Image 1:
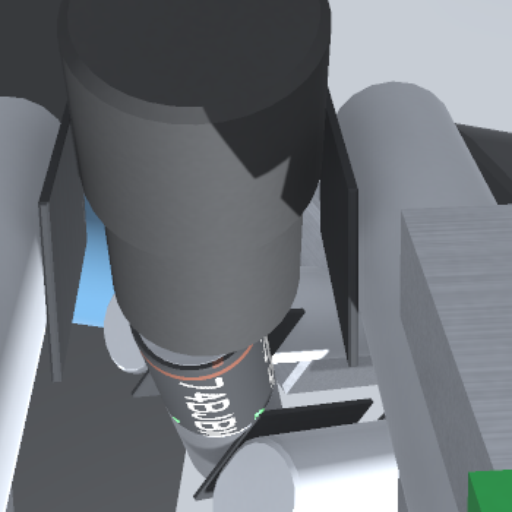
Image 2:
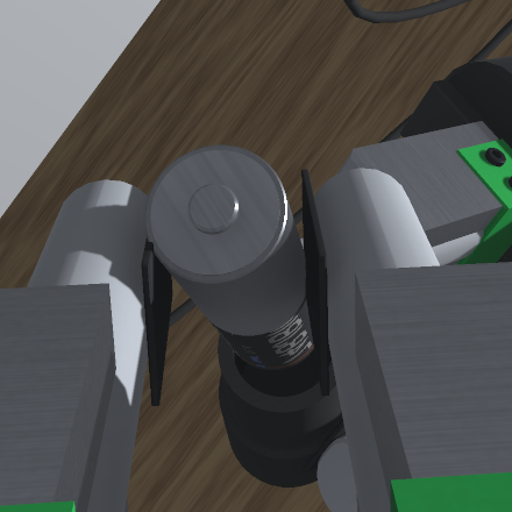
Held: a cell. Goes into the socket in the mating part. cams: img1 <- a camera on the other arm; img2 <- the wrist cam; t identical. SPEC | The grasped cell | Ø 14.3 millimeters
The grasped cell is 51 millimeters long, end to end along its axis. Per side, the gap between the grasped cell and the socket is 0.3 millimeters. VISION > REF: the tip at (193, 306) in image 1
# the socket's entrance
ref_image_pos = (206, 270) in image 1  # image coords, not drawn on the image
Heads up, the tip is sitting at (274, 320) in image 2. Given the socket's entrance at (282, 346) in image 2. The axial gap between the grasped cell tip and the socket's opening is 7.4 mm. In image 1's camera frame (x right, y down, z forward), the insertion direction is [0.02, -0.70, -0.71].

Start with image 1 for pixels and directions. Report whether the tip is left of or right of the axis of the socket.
left
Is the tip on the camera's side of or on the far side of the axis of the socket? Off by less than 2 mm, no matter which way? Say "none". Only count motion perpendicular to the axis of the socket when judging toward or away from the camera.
none
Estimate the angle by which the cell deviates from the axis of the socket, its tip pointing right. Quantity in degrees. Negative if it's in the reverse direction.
-6
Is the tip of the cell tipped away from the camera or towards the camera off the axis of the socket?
towards
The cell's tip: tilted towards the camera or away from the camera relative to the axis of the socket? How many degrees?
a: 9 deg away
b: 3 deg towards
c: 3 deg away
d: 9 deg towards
d
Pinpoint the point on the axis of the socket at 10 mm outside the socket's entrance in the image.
(208, 319)
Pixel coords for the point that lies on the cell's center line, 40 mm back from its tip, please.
(229, 414)
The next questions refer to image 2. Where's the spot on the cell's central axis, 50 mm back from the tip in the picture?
(214, 210)
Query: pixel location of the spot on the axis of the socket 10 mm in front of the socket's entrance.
(280, 321)
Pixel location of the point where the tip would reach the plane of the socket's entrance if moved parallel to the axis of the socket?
(276, 338)
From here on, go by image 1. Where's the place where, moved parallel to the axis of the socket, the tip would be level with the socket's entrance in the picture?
(190, 269)
